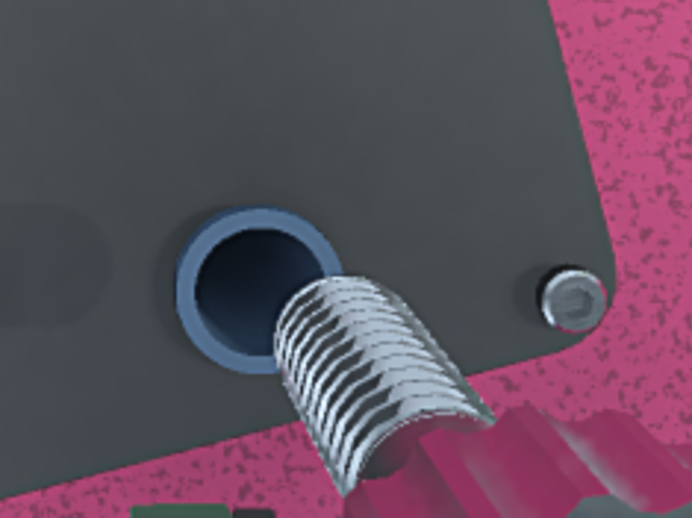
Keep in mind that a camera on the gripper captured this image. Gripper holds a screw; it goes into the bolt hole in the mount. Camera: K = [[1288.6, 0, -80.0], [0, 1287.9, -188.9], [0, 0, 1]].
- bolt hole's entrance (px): [260, 292]
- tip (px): [343, 341]
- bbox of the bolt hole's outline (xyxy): [195, 227, 326, 356]
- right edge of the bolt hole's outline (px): [326, 292]
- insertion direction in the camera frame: [0.01, -0.05, 1.00]
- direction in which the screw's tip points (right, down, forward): [0.04, -0.04, 1.00]
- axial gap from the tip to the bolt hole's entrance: 13.4 mm
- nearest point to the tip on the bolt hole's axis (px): [301, 359]
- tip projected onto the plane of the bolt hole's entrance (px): [297, 275]

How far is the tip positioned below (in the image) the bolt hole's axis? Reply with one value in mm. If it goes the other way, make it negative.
-1.6

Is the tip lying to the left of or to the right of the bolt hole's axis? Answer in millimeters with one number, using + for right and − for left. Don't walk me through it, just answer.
3.4

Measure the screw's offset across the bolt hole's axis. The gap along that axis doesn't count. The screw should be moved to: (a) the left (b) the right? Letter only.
a
